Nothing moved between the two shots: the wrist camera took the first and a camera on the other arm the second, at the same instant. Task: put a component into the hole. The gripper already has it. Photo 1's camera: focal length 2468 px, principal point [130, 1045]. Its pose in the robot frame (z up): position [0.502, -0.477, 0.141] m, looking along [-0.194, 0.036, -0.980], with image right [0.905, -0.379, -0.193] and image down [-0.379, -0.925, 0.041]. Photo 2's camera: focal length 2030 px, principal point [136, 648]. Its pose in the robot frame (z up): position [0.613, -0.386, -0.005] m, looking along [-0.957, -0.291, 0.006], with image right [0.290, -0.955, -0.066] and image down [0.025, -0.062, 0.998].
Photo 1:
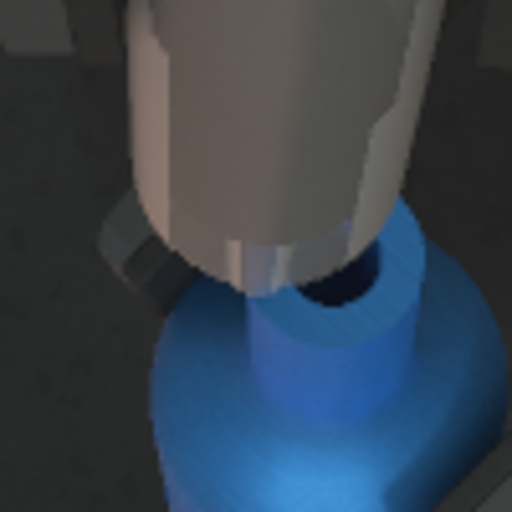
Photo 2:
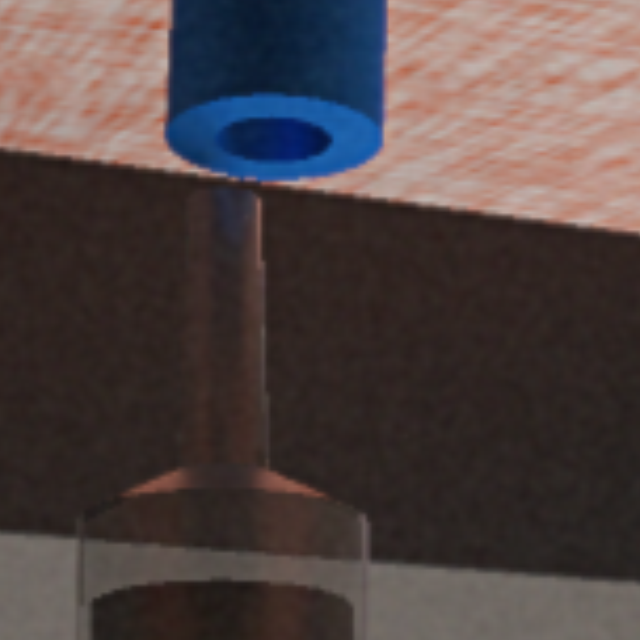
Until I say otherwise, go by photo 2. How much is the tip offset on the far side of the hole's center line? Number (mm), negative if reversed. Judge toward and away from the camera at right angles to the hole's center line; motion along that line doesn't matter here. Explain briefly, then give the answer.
Photo 2: tip at [223, 200], hole at [273, 140]
Photo 1: tip at [257, 266], hole at [334, 259]
Let g be the gap along the axis, d the offset away from photo 2's camera, and s the offset to the right in photo 2
s ≈ -2.8 mm
In photo 2 it looks 3.6 mm out along the axis: 0.93 g + 0.38 d = 3.6
In photo 1 it looks -0.6 mm out along the axis: 0.34 g - 0.66 d - 0.67 s = -0.6
Solving: g = 1.9 mm, d = 4.7 mm
=> 4.7
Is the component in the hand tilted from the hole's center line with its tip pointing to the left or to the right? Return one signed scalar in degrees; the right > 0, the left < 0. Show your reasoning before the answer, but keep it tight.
Tip at [223, 200]
20 mm back along its center line: [222, 526]
If it were straight, that would be at [210, 528]
The difference has a component of 11.7 px to the right
At about 17.16 px/mm, that's 11.7 / 17.16 = 0.7 mm
Its back end leans asin(0.7 / 20) = 2° that way, so its tip points to the left
=> -2
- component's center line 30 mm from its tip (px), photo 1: [275, 83]
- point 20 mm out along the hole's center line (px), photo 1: [339, 145]
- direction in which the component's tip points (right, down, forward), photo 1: [0.02, 0.04, 1.00]
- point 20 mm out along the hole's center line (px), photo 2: [260, 479]
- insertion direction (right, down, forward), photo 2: [0.05, -0.99, 0.14]
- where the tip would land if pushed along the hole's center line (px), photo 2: [225, 169]
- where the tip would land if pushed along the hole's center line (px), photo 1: [258, 276]
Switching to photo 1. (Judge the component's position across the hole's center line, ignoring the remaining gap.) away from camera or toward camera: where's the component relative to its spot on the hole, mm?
toward camera, 1.1 mm
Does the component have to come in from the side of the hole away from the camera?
No
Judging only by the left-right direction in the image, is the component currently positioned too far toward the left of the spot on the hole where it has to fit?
Yes
